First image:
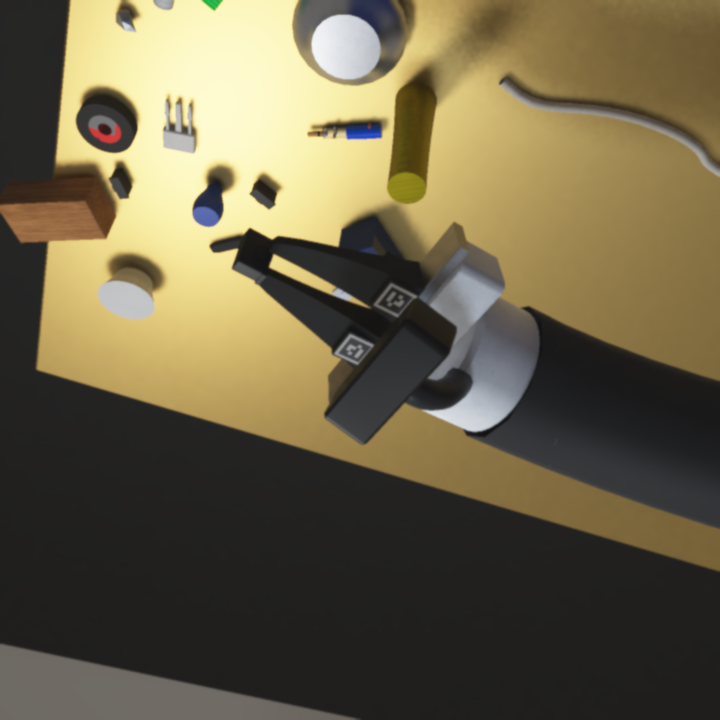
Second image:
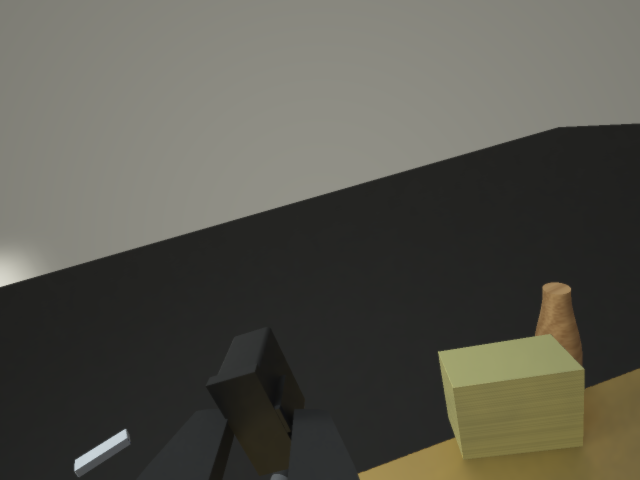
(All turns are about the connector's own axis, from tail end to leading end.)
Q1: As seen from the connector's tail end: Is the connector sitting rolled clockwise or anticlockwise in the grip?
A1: Anticlockwise

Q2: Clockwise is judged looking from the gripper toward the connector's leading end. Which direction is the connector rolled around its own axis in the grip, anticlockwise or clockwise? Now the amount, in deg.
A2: 20 degrees anticlockwise

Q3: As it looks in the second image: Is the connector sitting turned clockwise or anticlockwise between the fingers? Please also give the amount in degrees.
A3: 20 degrees anticlockwise

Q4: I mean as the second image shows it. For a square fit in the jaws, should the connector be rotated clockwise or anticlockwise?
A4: Clockwise

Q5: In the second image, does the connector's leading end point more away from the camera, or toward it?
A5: Away
